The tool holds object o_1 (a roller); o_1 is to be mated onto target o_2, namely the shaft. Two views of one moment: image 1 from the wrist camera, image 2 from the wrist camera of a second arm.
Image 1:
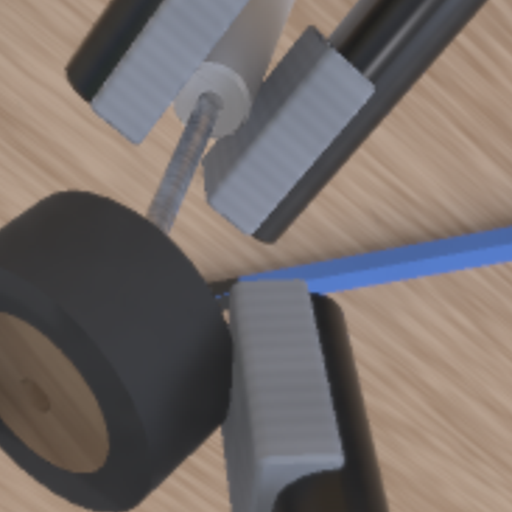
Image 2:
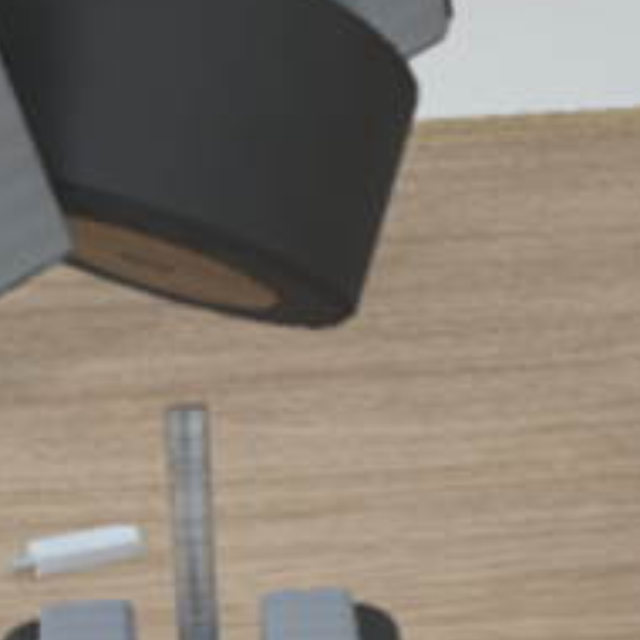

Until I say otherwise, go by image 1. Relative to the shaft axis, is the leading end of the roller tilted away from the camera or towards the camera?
Towards
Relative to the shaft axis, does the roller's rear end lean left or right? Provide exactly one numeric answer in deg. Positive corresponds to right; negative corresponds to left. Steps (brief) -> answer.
Leading end at (127, 318)
10 mm back along its center line: (67, 368)
If it were straight, that would be at (101, 381)
The difference has a component of 35.9 px left
At about 9.49 px/mm, that's 35.9 / 9.49 = 3.8 mm
Its rear end leans asin(3.8 / 10) = 22° that way, so its leading end points right
Answer: -22
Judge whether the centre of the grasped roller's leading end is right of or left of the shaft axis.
Right
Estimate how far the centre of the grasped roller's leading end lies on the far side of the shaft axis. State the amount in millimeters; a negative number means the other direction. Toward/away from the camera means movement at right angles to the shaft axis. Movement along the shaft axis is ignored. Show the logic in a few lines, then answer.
Image 1: leading end at (127, 318), shaft at (151, 237)
Image 2: leading end at (147, 263), shaft at (186, 406)
Let g be the gap along the axis, d the offset away from image 1's camera, and s the offset to the right in image 1
s ≈ 1.3 mm
In image 1 it looks 8.9 mm out along the axis: 0.64 g + 0.77 d - 0.01 s = 8.9
In image 2 it looks 10.0 mm out along the axis: 0.98 g + 0.18 d - 0.05 s = 10.0
Solving: g = 9.6 mm, d = 3.6 mm
Answer: 3.6
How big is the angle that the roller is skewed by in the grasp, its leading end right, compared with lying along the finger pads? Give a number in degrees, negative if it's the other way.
43
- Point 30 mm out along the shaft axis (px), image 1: (67, 427)
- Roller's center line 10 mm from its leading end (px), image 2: (184, 115)
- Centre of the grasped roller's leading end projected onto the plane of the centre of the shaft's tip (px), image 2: (156, 400)
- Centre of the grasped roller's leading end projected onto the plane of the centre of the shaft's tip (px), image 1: (151, 264)
